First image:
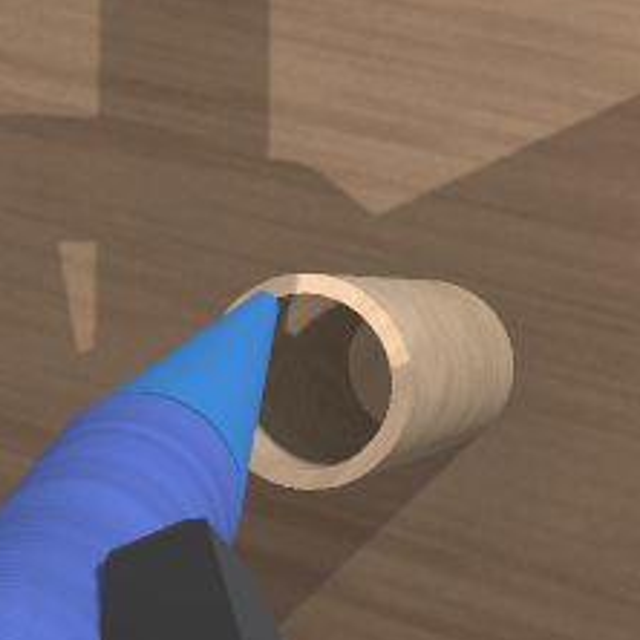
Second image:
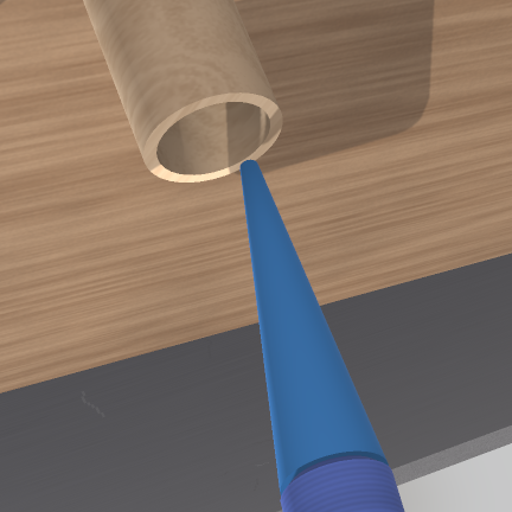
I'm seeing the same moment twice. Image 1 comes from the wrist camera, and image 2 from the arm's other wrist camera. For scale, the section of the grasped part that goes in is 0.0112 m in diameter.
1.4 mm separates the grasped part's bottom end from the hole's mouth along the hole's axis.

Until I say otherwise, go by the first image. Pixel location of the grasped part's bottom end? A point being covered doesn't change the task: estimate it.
(264, 305)
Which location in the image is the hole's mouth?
(305, 380)
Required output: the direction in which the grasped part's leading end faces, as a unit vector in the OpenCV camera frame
[0.27, -0.11, 0.96]
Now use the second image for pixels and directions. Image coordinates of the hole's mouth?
(214, 140)
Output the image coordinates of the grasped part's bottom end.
(249, 166)
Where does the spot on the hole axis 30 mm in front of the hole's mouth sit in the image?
(307, 370)
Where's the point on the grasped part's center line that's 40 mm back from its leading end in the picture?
(326, 450)
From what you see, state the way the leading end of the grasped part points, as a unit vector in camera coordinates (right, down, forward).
[-0.27, -0.83, 0.48]
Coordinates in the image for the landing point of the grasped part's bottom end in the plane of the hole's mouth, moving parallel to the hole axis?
(245, 157)
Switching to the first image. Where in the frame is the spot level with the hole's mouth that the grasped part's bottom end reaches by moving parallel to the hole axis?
(269, 305)
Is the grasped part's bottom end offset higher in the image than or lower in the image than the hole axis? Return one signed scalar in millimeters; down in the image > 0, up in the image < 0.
-5.8
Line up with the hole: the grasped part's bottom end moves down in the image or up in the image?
Down
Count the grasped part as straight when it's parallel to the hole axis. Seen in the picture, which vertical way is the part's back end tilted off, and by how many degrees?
Down, 14°
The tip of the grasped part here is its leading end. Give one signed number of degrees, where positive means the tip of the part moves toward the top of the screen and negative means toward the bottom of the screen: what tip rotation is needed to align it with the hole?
-14
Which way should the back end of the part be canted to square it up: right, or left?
It should be canted left.
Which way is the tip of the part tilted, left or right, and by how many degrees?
Left, 6 degrees
